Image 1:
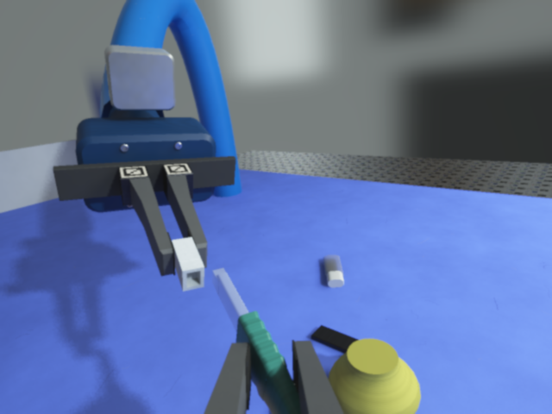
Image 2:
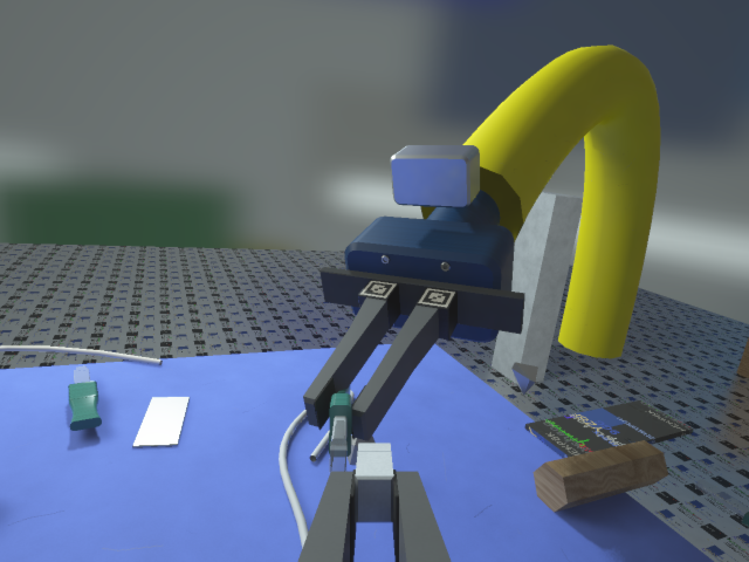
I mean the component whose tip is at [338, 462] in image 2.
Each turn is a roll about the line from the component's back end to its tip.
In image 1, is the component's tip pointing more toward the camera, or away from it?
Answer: Away
